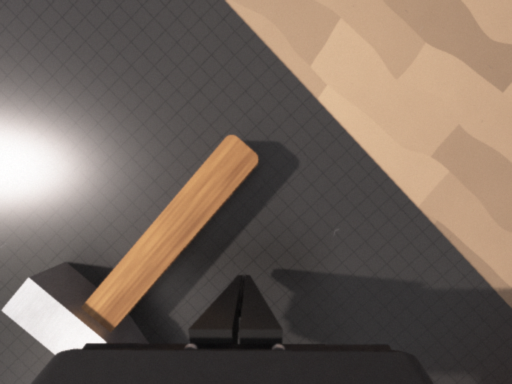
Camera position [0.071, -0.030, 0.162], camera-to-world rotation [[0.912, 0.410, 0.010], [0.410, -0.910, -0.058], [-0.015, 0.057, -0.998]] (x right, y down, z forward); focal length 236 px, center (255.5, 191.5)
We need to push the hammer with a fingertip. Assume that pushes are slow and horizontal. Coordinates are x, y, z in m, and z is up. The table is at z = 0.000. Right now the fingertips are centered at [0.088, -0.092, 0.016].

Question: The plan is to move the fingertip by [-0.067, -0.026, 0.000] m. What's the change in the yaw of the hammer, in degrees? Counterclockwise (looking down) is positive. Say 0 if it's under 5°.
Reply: 19

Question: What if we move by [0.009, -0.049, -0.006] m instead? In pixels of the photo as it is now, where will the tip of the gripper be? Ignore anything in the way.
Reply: [227, 344]

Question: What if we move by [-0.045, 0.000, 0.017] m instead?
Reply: [169, 258]

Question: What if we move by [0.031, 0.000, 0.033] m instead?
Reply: [297, 332]
